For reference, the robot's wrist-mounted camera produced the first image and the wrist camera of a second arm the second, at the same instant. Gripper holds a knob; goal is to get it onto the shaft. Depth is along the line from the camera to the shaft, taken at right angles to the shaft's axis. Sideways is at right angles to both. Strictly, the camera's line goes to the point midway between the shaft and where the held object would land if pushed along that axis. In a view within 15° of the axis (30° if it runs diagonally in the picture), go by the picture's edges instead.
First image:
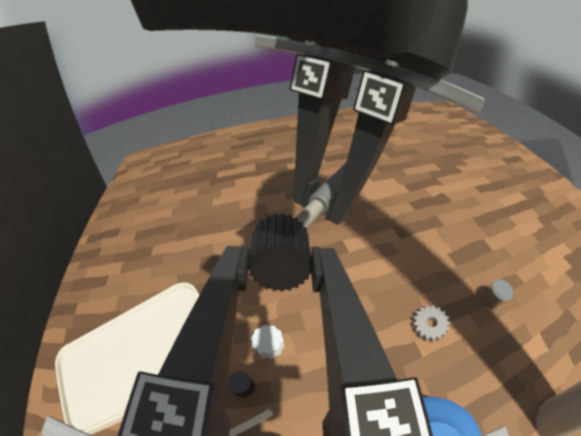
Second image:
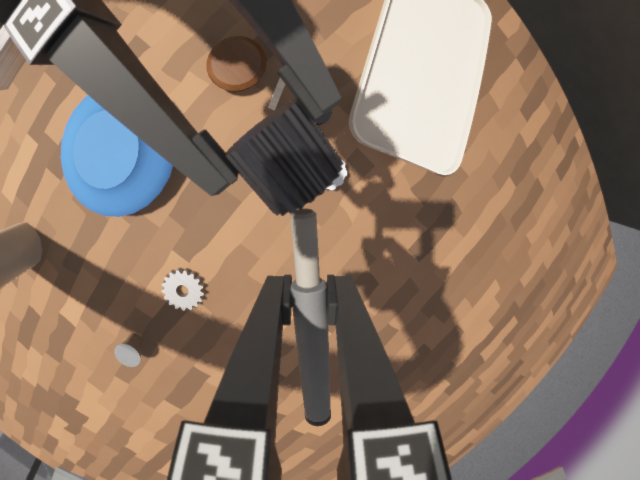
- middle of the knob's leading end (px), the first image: (280, 236)
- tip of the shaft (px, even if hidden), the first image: (292, 231)
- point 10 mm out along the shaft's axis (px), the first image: (280, 244)
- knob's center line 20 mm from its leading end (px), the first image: (279, 269)
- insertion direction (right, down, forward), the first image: [0.55, -0.51, 0.66]
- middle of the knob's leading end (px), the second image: (306, 185)
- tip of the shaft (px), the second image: (303, 211)
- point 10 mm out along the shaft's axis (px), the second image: (300, 176)
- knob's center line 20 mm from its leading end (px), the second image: (260, 126)
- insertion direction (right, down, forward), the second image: [0.06, 0.92, 0.38]
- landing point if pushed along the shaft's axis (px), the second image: (308, 213)
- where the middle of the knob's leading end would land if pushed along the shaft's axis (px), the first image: (290, 226)
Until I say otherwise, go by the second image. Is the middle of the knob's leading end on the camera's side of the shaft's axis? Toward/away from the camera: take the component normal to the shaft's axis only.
yes
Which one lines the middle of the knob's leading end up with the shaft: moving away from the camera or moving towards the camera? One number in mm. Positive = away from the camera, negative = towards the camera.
2.2
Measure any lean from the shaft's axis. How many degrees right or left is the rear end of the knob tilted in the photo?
32° left.
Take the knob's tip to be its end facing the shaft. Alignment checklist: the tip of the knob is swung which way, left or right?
right
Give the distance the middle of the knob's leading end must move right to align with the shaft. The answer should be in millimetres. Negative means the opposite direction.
-1.4
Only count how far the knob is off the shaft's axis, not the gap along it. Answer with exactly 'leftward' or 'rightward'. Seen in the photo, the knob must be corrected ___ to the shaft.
leftward
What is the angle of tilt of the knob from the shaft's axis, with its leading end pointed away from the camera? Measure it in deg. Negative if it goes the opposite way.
10
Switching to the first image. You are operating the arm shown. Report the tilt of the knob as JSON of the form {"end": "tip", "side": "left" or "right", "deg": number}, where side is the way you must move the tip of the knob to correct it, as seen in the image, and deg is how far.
{"end": "tip", "side": "right", "deg": 24}
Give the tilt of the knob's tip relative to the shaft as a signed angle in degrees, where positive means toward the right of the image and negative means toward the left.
-24°
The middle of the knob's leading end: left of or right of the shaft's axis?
left
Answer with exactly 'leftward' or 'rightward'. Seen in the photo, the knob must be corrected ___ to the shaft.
rightward
